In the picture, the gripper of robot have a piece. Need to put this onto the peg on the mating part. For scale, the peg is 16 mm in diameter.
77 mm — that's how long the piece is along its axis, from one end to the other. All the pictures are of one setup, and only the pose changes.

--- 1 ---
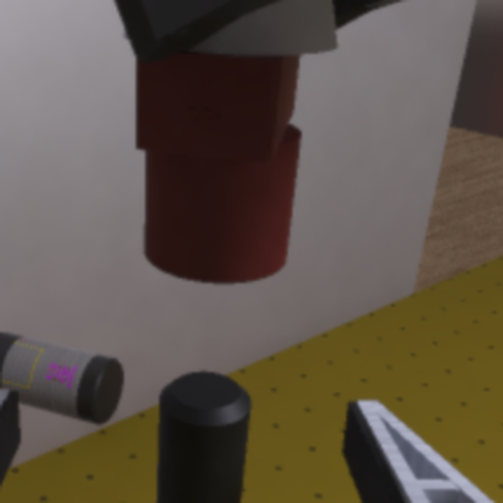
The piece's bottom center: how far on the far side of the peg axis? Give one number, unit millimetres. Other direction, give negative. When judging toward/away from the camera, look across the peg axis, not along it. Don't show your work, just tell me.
0.0
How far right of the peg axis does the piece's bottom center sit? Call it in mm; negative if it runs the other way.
0.0
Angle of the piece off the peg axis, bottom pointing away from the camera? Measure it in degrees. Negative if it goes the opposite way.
0
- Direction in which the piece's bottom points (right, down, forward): [-0.04, 0.87, 0.49]

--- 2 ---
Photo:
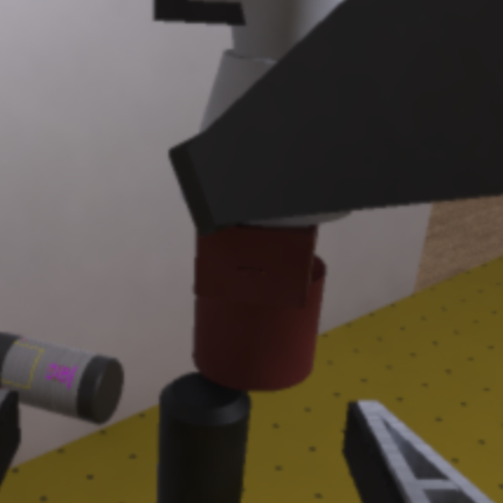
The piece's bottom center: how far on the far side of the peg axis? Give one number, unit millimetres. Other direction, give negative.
10.8
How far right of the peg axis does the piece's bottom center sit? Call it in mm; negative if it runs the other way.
7.7
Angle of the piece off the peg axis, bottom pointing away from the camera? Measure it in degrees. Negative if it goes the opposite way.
0
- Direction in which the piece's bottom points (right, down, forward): [-0.03, 0.87, 0.49]

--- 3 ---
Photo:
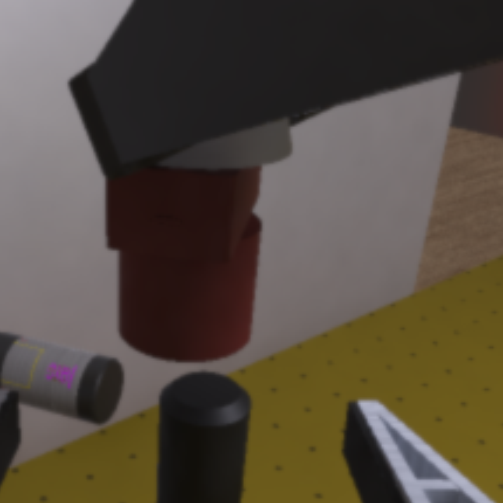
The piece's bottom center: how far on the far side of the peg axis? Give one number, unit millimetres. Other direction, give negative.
1.6
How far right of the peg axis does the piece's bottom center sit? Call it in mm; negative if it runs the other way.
-4.2
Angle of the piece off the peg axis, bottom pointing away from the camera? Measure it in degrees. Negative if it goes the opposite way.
-1
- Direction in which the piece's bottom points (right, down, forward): [-0.04, 0.88, 0.48]

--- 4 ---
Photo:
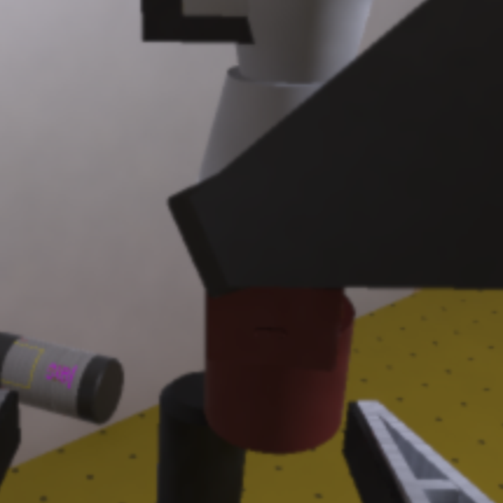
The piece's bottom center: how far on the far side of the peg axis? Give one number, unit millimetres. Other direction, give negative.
-6.1
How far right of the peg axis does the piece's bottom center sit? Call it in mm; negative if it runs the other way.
11.4
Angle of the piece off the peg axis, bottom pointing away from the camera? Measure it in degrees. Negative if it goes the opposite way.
2
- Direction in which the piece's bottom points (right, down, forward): [0.01, 0.85, 0.52]

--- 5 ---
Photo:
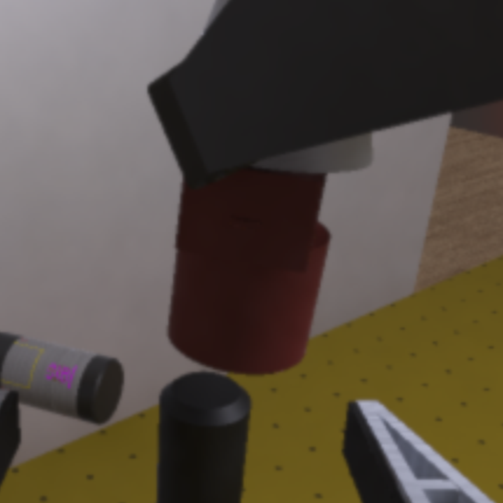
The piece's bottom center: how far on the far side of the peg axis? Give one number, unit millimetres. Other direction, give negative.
-3.8
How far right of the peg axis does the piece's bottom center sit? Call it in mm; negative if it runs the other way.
4.3
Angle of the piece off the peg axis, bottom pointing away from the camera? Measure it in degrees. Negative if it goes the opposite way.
-1
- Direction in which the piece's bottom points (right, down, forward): [-0.11, 0.87, 0.47]

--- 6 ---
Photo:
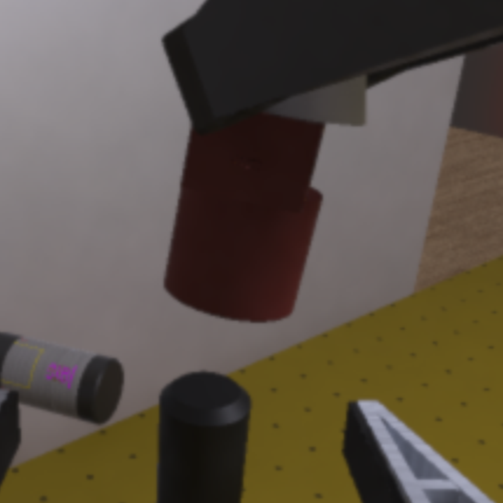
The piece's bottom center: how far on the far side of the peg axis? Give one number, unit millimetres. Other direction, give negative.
4.9
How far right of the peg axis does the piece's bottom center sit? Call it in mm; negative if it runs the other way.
2.6
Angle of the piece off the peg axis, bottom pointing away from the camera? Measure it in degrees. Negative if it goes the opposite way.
-6
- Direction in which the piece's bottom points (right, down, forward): [-0.18, 0.90, 0.40]

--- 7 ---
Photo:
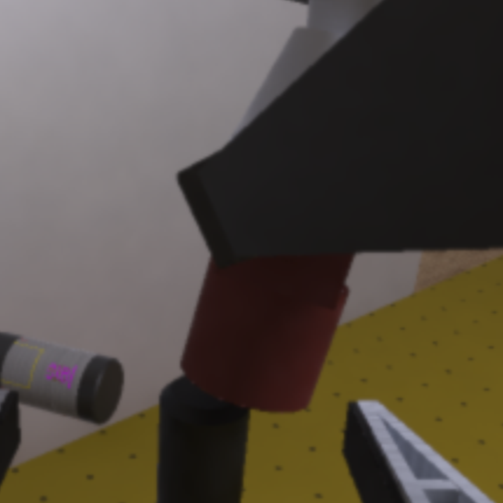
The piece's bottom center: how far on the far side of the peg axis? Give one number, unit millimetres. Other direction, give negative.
-4.1
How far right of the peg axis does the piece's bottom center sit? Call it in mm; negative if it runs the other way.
6.3
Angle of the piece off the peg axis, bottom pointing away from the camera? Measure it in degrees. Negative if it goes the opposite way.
-11
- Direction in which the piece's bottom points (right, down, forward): [-0.26, 0.91, 0.33]
